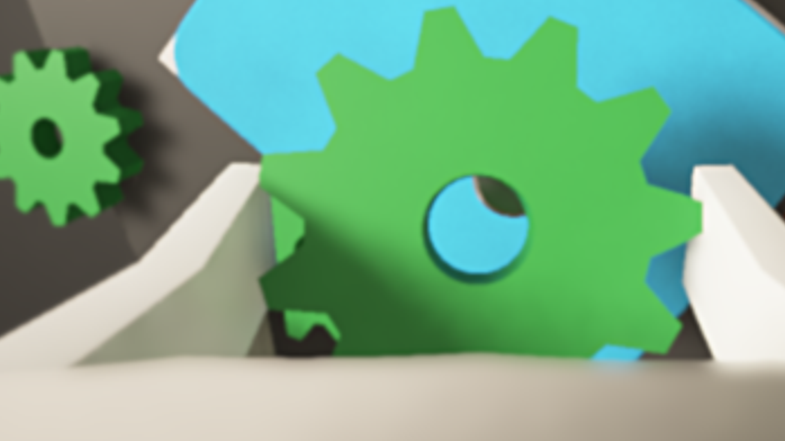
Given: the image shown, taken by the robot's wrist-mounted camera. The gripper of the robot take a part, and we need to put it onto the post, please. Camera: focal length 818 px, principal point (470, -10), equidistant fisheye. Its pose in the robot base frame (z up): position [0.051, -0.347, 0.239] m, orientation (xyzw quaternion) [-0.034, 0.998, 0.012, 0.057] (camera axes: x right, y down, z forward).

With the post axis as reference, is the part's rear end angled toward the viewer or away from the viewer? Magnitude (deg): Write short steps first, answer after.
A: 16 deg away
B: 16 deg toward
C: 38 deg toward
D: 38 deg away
Leading end at (478, 224)
10 mm back along its center line: (478, 227)
If it were straight, that would be at (470, 246)
The difference has a component of 19.1 px toward the viewer
At about 6.89 px/mm, that's 19.1 / 6.89 = 2.8 mm
Its rear end leans asin(2.8 / 10) = 16° that way, so its leading end points away from the viewer
Answer: B

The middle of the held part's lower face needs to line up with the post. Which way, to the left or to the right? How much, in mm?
right, 3.2 mm

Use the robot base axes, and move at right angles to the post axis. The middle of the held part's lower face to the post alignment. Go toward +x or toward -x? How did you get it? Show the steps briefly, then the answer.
Move to the right ≈ 3.2 mm, along [-0.98, 0.21, 0.00]
Move away from the viewer ≈ -3.3 mm, along [0.21, 0.98, 0.00]
x: 3.2 × -0.98 + -3.3 × 0.21 = -3.8 mm
Answer: -x

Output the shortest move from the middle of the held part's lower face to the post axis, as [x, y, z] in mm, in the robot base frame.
[-3.8, -2.5, 0.0]

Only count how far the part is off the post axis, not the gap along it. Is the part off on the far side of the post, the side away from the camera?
Yes

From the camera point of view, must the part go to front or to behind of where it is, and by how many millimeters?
To front, 3.3 mm

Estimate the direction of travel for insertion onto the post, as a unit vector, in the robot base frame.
[0.00, 0.00, -1.00]
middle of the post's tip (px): (513, 180)
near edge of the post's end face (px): (523, 146)
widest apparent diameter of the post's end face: 72 px
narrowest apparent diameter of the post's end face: 69 px
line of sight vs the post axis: 15 deg
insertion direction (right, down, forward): [0.11, -0.02, 0.99]

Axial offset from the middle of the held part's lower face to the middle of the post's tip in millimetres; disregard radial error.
Unclear when looking along the axis: about 12 to 27 mm. A side view would help.
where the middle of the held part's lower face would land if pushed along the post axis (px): (489, 192)
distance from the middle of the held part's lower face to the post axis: 4.6 mm
